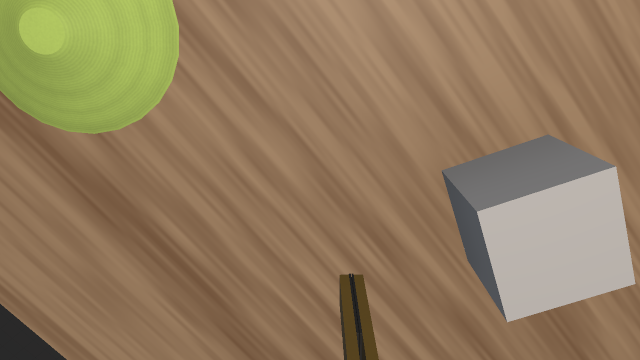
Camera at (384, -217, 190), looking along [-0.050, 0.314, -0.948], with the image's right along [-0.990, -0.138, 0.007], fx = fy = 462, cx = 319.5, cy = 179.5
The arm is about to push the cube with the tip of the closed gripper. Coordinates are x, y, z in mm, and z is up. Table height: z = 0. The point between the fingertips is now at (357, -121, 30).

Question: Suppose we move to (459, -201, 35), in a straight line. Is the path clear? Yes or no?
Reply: Yes

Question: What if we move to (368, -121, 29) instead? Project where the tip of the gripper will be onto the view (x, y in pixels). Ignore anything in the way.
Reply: (323, 283)

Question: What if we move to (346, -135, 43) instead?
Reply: (390, 276)

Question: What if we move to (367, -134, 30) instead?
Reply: (331, 256)

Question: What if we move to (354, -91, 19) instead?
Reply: (345, 334)

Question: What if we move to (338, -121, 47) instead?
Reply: (405, 317)
